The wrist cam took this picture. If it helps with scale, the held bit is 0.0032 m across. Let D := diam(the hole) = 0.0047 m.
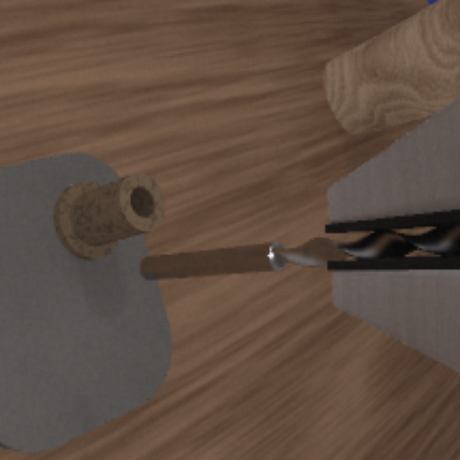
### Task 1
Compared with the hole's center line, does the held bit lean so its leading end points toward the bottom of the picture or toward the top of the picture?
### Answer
up

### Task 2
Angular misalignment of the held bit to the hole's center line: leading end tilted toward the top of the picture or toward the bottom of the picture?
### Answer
up

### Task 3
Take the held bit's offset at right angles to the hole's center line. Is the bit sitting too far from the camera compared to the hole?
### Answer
No

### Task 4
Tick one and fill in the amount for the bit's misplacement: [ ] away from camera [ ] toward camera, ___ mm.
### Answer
Toward camera, 10.3 mm

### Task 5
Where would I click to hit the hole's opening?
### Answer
[143, 202]

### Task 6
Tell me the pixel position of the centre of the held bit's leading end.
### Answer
[146, 268]

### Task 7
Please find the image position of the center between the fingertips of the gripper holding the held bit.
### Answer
[356, 245]

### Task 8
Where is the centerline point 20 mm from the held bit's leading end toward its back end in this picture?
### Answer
[263, 257]

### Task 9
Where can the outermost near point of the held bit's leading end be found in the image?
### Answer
[138, 271]

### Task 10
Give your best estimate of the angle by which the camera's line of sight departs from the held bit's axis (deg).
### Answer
42.5

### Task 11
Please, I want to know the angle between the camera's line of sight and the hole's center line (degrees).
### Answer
42.5

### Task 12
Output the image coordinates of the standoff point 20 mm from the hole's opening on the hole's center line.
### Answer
[238, 168]

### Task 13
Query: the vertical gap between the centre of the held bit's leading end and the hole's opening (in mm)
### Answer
8.4

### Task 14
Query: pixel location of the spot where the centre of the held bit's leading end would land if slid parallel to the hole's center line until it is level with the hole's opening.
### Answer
[109, 277]
